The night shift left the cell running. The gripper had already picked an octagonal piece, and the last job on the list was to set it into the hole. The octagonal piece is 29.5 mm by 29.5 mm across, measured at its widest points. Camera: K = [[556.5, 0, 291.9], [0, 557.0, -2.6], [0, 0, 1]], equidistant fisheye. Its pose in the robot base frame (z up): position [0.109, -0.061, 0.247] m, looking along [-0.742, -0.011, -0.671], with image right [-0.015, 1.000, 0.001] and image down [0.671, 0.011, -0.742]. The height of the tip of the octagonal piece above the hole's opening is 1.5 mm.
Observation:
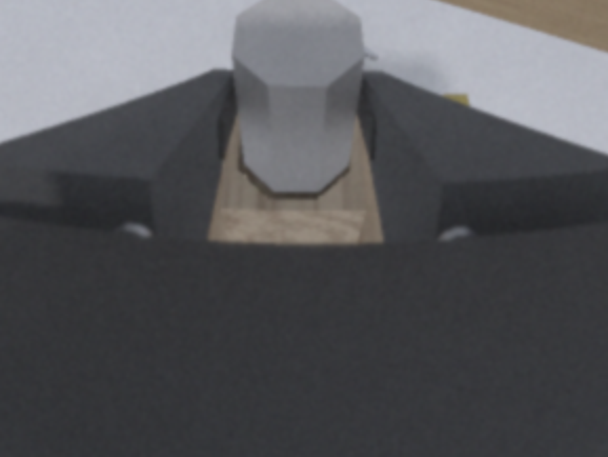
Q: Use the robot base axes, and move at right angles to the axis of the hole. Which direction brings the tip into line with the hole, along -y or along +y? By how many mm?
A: -y, 0.8 mm

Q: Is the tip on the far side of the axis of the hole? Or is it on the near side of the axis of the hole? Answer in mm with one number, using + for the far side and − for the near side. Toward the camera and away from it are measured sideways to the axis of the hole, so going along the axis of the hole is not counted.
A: +0.1

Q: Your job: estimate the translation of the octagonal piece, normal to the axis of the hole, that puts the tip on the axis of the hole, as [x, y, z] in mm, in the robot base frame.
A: [0.1, -0.8, 0.0]

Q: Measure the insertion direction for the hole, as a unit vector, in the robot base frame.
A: [0.00, 0.00, -1.00]

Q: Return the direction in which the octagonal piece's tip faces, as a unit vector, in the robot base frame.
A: [0.00, 0.00, -1.00]

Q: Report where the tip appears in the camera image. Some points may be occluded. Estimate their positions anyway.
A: (296, 147)

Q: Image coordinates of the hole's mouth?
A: (294, 150)

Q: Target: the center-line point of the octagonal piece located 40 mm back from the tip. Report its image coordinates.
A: (298, 56)

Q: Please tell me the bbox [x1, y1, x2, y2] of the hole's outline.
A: [238, 106, 349, 198]

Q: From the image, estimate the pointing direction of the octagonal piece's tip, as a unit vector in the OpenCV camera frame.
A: [0.00, 0.74, 0.67]

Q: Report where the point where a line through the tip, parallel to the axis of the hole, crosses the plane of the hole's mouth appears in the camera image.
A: (296, 150)

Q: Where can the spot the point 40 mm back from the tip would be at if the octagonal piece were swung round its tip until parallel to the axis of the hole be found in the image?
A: (297, 56)
